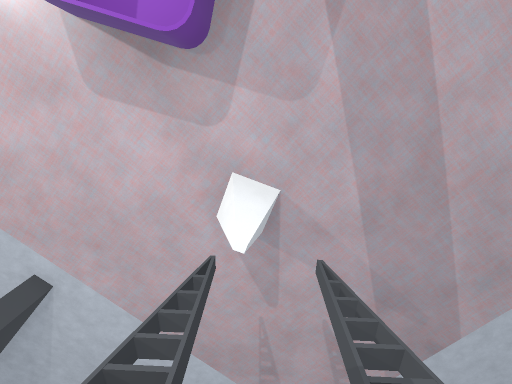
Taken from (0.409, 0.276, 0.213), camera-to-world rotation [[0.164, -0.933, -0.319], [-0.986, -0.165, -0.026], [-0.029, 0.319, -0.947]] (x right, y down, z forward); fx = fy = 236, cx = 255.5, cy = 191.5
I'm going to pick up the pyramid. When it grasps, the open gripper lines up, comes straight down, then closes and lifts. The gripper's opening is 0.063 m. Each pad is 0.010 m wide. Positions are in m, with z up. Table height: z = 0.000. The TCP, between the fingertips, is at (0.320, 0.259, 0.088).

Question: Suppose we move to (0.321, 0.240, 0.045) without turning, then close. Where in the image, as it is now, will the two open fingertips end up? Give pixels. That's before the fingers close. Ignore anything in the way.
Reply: (248, 232) and (327, 235)

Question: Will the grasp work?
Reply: No

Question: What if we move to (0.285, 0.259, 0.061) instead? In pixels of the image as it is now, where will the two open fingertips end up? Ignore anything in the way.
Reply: (217, 279) and (297, 282)

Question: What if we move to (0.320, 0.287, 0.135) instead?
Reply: (130, 317) and (275, 323)

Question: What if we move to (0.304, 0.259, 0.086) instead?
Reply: (213, 281) and (309, 285)

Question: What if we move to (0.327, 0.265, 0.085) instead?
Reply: (206, 249) and (307, 253)
